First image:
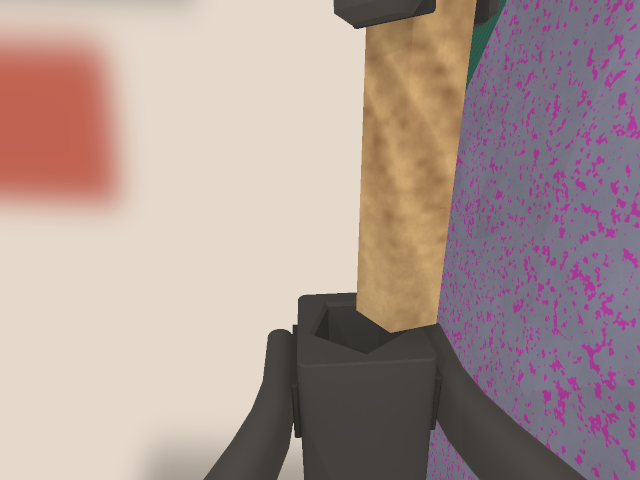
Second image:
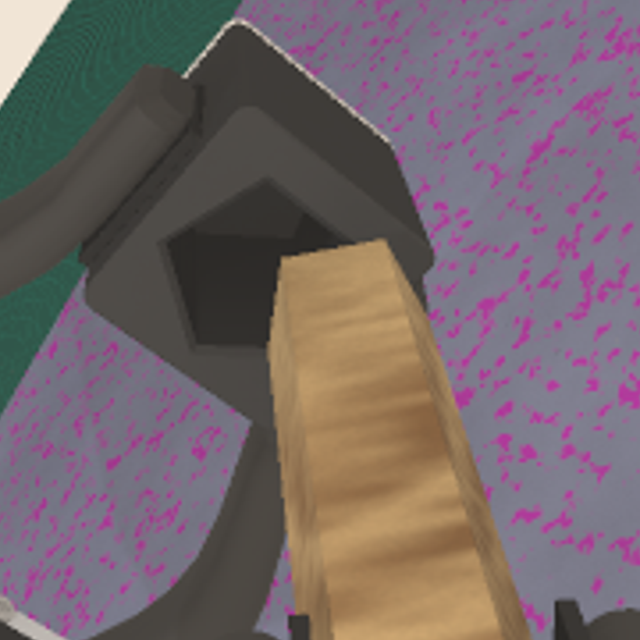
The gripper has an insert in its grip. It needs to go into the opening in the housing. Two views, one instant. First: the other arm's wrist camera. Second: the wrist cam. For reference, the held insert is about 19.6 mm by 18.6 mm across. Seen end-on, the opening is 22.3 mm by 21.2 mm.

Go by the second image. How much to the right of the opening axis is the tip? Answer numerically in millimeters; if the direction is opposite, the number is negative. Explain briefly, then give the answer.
Tip at [344, 311], opening at [260, 278]
Gap along the axis ≈ 0.8 mm
Pushed straight in, it lands at [343, 308]
Its miss has a component of 77.0 px to the right
Scale that way ≈ 8.47 px/mm
Offset = 77.0 / 8.47 = 9.1 mm
Answer: +9.1
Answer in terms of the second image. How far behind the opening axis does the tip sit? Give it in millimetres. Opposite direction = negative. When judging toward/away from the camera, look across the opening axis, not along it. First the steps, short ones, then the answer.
The second image: tip at [344, 311], opening at [260, 278]
The first image: tip at [396, 310], opening at [358, 321]
Let g be the gap along the axis, d the offset away from the second image's camera, and s the offset to the right in the second image
s ≈ 9.1 mm
In the second image it looks 4.9 mm out along the axis: 0.41 g + 0.91 d - 0.06 s = 4.9
In the first image it looks 3.2 mm out along the axis: 0.85 g - 0.28 d + 0.45 s = 3.2
Solving: g = 0.8 mm, d = 5.6 mm
Answer: +5.6
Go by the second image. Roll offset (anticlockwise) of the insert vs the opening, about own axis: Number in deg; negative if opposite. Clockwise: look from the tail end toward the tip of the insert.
-21
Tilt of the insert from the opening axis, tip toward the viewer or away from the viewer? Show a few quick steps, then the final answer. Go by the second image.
If it were straight, the insert would be seen about 26° from end-on
It's seen about 28° from end-on
Its tail end leans 28 - 26 = 2° away from the viewer, so its tip points toward the viewer
Answer: Toward
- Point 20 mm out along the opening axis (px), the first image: [359, 246]
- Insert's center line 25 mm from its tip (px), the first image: [404, 216]
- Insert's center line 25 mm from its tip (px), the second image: [368, 424]
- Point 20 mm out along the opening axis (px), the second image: [269, 357]
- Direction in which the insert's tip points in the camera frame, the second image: [-0.08, -0.49, 0.87]
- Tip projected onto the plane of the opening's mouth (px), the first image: [396, 312]
